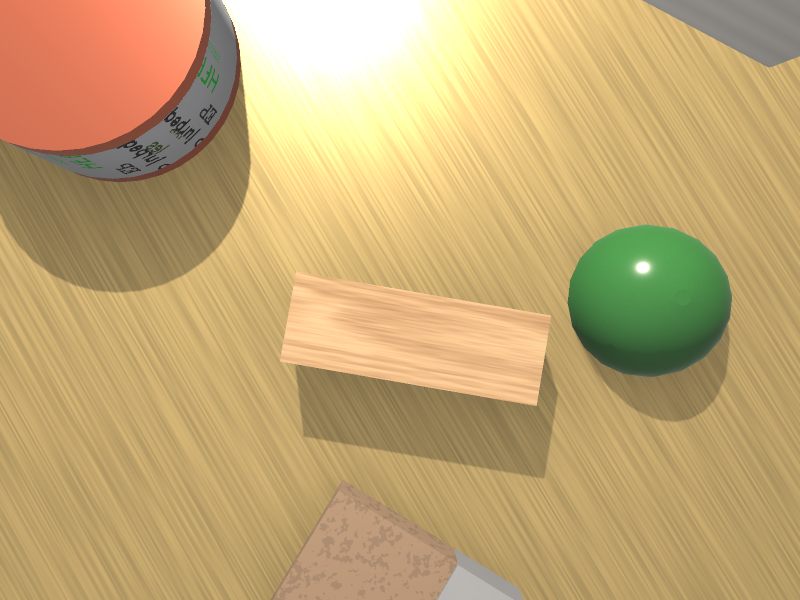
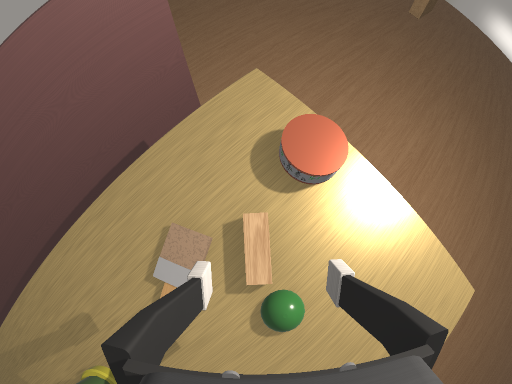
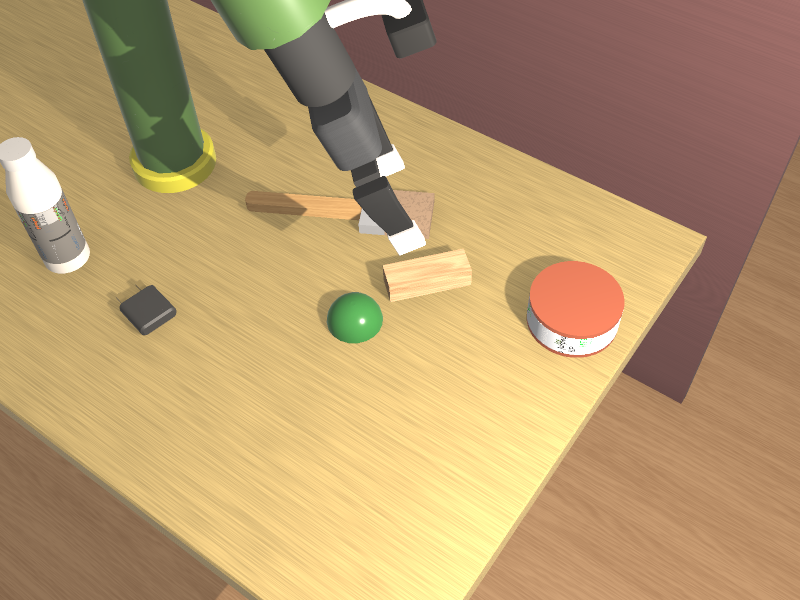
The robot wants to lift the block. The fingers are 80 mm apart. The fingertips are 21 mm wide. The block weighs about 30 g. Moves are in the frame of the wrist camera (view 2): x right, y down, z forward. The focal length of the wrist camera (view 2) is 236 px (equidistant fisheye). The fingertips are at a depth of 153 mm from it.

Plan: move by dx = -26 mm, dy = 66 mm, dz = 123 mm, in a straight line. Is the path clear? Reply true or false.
false

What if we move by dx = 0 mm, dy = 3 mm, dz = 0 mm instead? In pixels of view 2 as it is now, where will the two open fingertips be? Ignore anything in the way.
(211, 281) and (326, 279)

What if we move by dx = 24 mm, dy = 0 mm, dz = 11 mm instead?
(247, 273) and (352, 268)
